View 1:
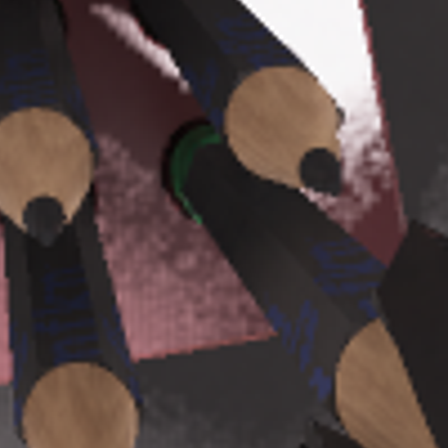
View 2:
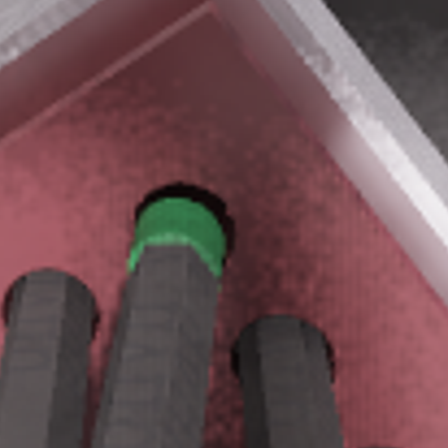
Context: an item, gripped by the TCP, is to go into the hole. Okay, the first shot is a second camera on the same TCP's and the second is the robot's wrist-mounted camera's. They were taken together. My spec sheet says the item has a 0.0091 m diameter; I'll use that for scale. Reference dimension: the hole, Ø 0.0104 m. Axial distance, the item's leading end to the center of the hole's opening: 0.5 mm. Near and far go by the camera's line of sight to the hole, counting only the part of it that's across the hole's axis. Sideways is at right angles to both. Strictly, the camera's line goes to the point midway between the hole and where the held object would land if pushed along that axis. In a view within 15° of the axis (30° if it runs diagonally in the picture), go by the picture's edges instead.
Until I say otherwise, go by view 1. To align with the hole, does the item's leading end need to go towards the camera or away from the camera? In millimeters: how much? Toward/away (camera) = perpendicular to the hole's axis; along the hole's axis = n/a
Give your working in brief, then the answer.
View 1: leading end at (214, 169), hole at (212, 170)
View 2: leading end at (180, 233), hole at (182, 231)
Let g be the gap along the axis, d the offset away from view 1's camera, and s the offset to the right in view 1
s ≈ 0.2 mm
In view 1 it looks 0.0 mm out along the axis: 0.29 g + 0.96 d = 0.0
In view 2 it looks 0.2 mm out along the axis: 0.43 g - 0.74 d - 0.52 s = 0.2
Solving: g = 0.5 mm, d = -0.1 mm
Answer: 0.1 mm away
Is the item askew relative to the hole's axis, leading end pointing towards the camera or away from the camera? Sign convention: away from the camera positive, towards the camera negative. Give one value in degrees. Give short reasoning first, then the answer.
If it were straight, the item would be seen about 17° from end-on
It's seen about 11° from end-on
Its rear end leans 17 - 11 = 6° towards the camera, so its leading end points away from the camera
Answer: +6
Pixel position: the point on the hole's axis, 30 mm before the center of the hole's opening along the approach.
(266, 266)
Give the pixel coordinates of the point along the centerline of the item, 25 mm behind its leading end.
(253, 214)
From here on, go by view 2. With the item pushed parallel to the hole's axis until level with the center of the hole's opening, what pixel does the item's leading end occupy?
(180, 231)
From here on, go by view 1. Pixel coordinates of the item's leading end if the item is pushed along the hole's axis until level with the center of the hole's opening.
(213, 167)
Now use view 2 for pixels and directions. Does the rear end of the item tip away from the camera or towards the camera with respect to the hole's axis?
away
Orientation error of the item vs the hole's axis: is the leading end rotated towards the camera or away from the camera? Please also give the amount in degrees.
3° towards
